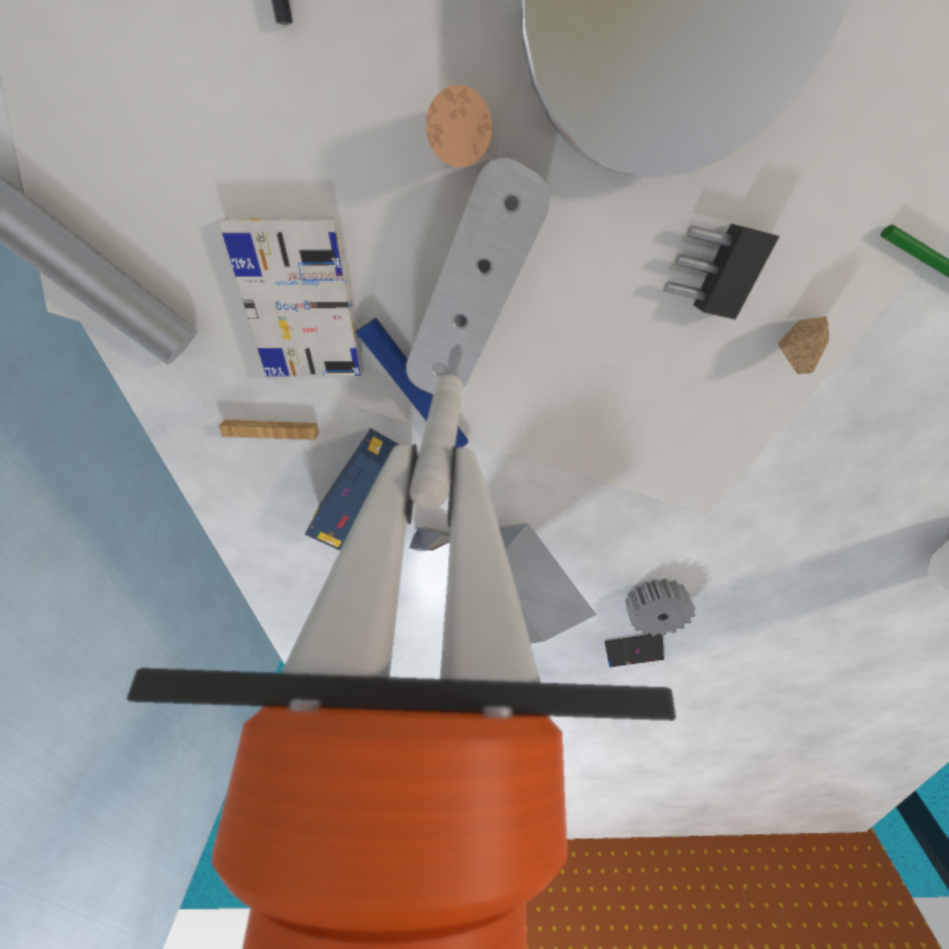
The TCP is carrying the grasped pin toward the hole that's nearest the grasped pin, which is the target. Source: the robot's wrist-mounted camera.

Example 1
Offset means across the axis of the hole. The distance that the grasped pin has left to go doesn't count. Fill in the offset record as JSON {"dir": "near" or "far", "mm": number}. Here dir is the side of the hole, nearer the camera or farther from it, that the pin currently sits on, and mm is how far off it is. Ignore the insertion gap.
{"dir": "far", "mm": 3.3}

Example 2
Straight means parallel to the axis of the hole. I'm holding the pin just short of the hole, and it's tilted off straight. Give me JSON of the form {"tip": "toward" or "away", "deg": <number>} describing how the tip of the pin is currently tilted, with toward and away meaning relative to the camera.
{"tip": "toward", "deg": 3}
